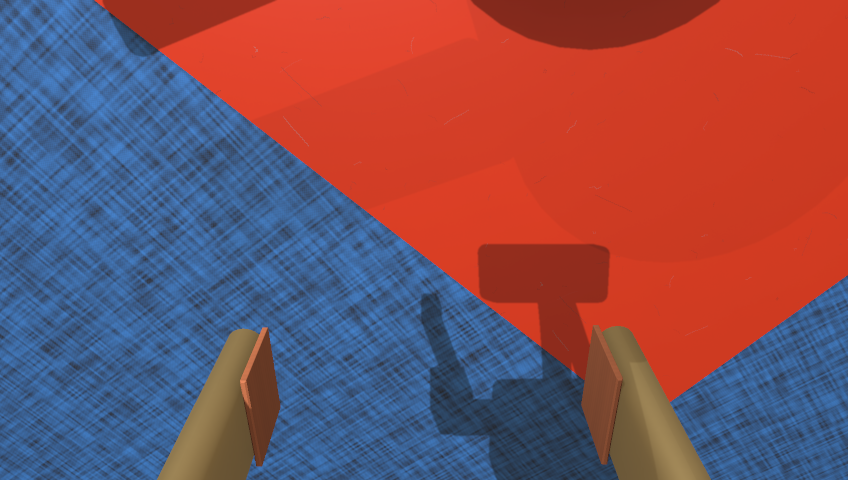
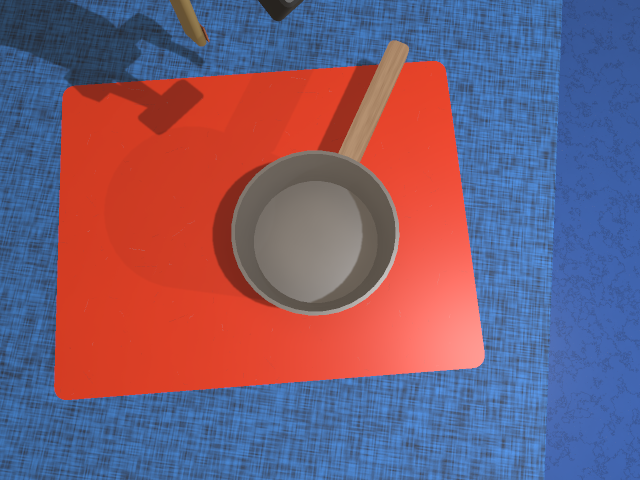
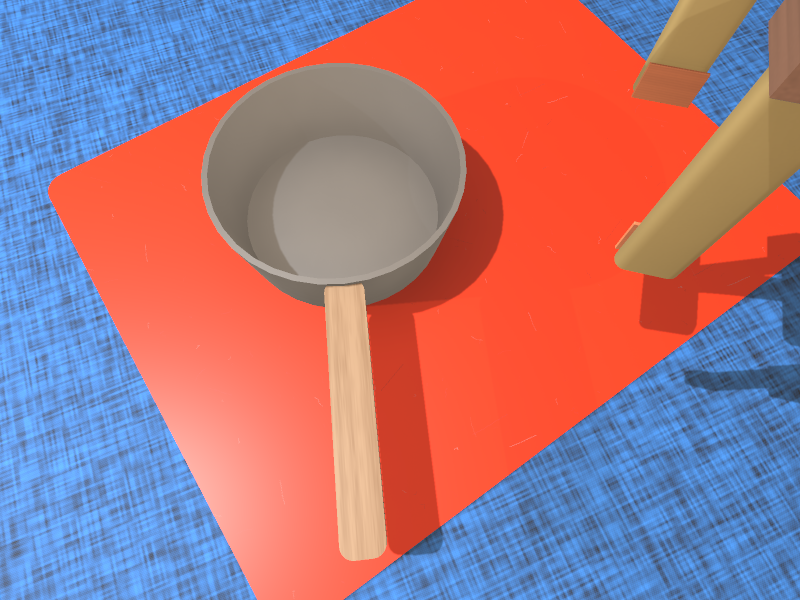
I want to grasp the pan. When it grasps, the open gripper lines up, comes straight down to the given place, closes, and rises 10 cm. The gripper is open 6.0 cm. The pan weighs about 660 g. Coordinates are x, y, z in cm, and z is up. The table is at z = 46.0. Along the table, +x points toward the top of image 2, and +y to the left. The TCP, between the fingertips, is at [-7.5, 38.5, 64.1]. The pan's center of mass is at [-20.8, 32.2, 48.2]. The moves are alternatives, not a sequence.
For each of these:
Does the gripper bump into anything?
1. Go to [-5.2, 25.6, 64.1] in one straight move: No.
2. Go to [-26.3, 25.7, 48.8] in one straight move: Yes.
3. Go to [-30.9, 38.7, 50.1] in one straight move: Yes.
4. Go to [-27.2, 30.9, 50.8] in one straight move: Yes.
